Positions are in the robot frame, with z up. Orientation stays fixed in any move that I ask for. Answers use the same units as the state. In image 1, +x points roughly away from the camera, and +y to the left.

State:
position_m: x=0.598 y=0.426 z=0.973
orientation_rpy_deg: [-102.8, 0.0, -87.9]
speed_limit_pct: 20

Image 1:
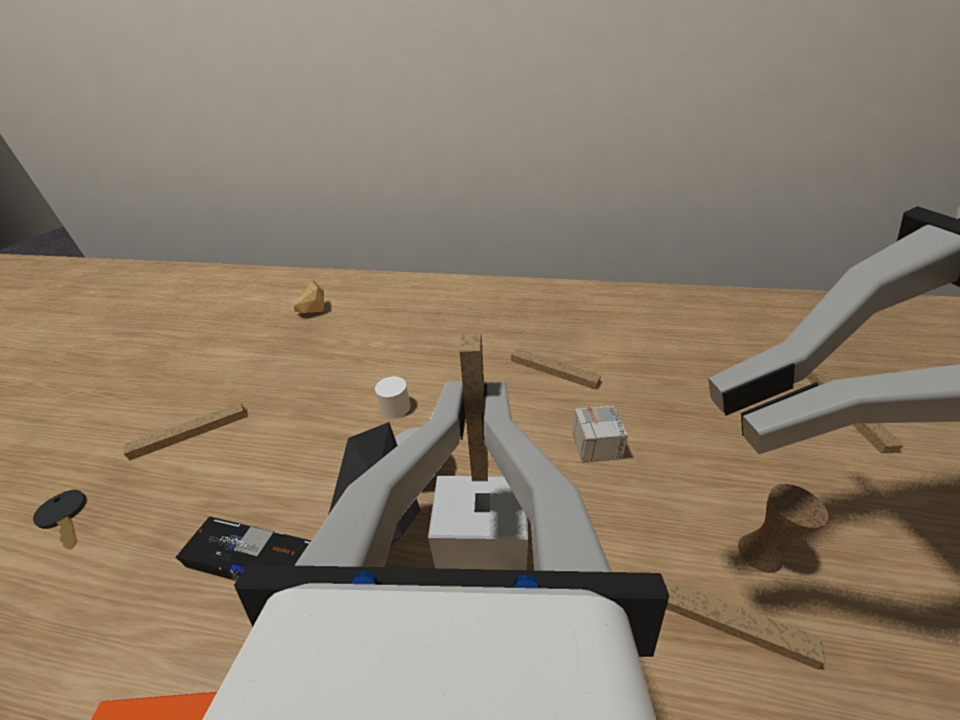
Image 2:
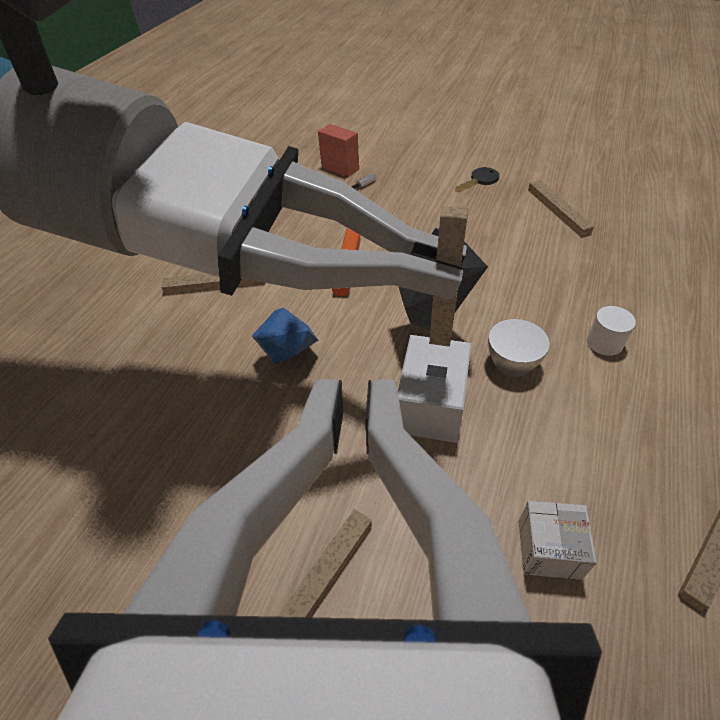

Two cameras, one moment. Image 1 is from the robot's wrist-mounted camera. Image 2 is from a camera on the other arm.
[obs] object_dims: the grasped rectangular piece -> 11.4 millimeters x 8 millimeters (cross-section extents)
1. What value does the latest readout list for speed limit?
20%
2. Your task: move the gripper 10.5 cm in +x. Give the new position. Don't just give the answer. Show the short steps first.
Now at x=0.598 y=0.426 z=0.973
Move by x=0.105 y=0.000 z=0.000
x: 0.598 + 0.105 = 0.703
y: 0.426 + 0.000 = 0.426
z: 0.973 + 0.000 = 0.973
So: x=0.703 y=0.426 z=0.973
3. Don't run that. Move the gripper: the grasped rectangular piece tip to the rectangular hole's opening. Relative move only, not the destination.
x=0.000 y=0.000 z=-0.027
